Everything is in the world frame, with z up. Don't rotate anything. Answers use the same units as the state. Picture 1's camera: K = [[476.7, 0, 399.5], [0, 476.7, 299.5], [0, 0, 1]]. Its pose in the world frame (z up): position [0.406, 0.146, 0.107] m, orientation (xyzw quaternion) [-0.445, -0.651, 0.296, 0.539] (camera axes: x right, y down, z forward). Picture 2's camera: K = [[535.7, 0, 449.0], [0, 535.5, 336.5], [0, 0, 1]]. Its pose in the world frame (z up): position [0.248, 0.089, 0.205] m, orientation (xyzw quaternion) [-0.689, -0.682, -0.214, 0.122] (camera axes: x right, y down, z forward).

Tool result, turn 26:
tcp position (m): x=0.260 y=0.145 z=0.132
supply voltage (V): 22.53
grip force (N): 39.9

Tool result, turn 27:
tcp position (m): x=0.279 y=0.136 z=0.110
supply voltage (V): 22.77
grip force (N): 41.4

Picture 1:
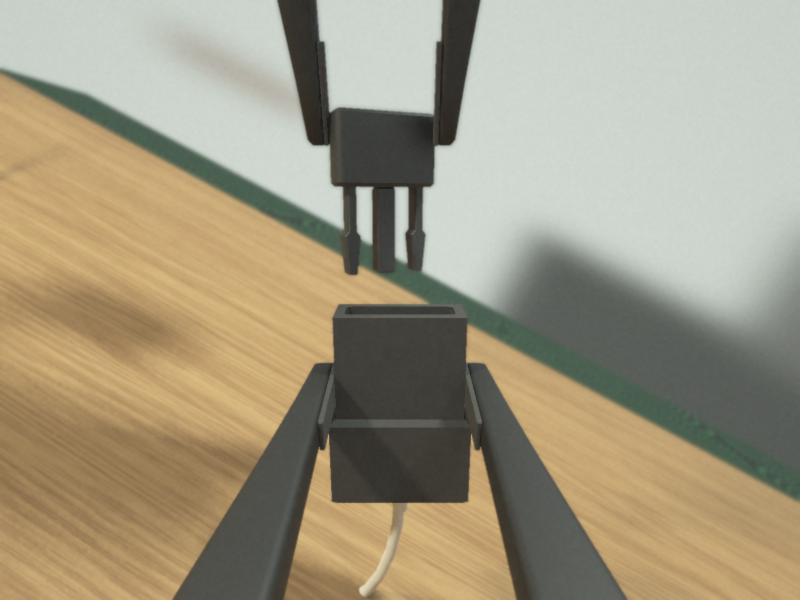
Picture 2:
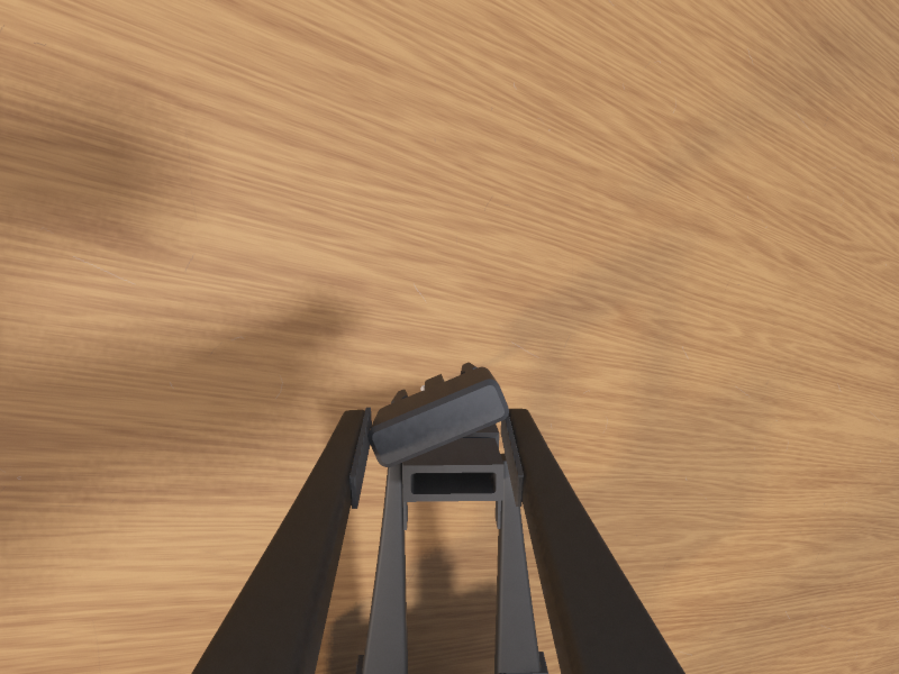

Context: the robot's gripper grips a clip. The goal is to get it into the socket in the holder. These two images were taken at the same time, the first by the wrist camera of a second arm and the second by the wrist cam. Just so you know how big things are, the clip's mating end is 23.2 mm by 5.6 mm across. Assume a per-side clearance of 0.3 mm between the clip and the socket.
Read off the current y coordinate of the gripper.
0.136

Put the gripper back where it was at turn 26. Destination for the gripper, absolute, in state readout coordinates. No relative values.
x=0.260 y=0.145 z=0.132
